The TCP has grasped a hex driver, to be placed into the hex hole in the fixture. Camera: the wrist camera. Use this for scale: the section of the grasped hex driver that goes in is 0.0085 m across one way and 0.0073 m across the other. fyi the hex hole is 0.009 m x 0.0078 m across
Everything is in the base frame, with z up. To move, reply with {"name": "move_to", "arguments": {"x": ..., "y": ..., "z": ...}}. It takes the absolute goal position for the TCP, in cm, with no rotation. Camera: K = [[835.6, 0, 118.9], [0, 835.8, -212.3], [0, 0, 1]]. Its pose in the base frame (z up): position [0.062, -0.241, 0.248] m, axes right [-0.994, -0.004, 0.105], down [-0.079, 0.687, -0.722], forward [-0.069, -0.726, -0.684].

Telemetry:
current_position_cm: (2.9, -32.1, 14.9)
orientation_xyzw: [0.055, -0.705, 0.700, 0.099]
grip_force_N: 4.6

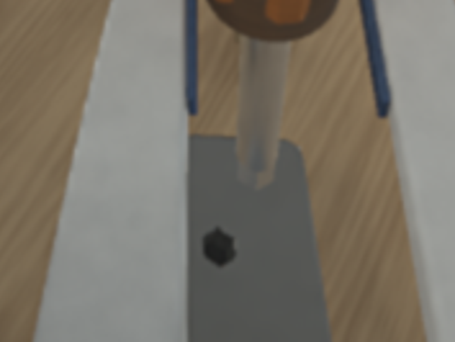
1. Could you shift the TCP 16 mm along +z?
{"name": "move_to", "arguments": {"x": 2.9, "y": -32.1, "z": 16.5}}

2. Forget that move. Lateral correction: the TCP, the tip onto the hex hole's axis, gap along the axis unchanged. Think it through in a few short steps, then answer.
Now at (2.9, -32.1, 14.9)
Move by (0.0, 0.2, 0.0)
x: 2.9 + 0.0 = 2.9
y: -32.1 + 0.2 = -31.9
z: 14.9 + 0.0 = 14.9
Answer: {"name": "move_to", "arguments": {"x": 2.9, "y": -31.9, "z": 14.9}}
